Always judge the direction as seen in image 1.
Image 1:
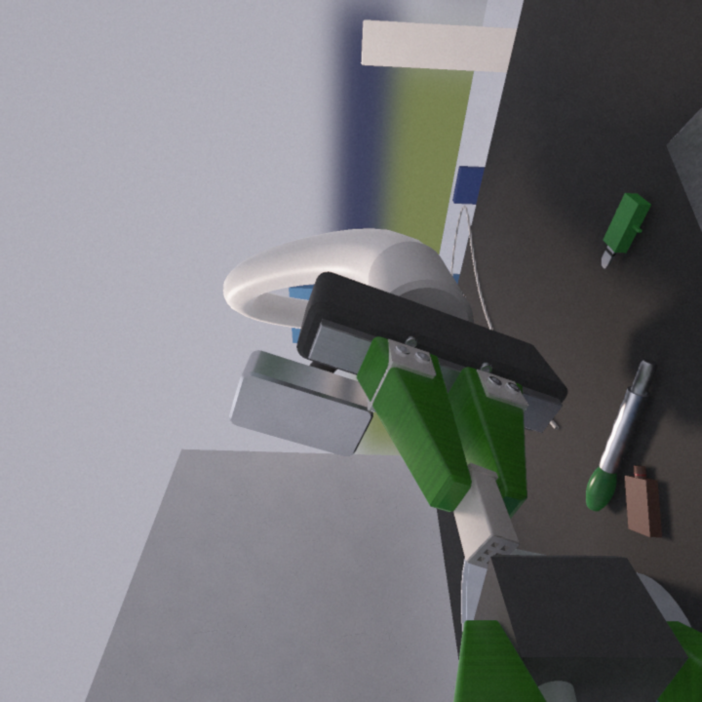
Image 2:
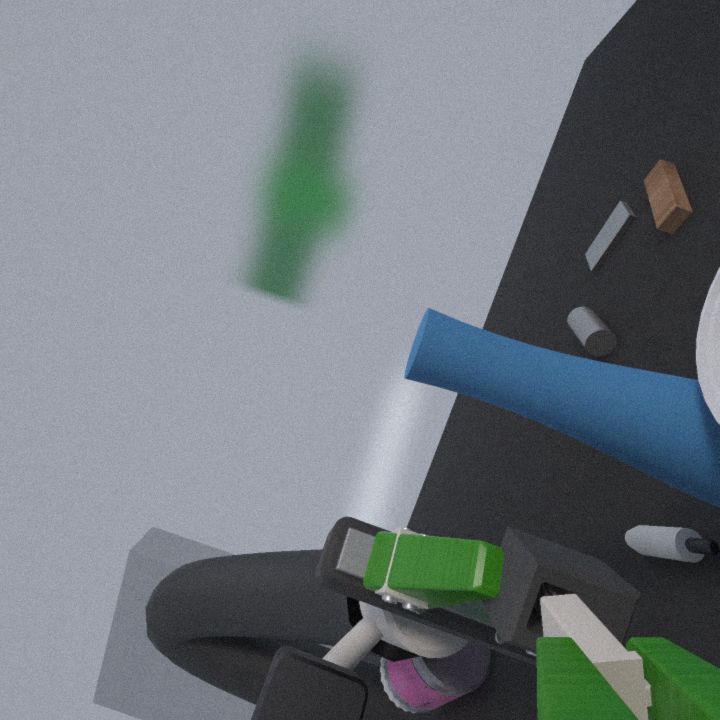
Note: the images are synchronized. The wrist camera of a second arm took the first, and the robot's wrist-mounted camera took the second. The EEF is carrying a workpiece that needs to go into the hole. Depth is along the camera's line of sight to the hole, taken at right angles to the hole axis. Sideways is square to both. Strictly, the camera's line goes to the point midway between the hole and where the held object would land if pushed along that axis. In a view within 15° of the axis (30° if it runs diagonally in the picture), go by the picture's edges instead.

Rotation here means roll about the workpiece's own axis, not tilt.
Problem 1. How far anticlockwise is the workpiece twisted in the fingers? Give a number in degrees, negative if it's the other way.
-5
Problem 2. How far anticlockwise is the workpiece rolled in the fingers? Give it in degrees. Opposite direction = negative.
-5
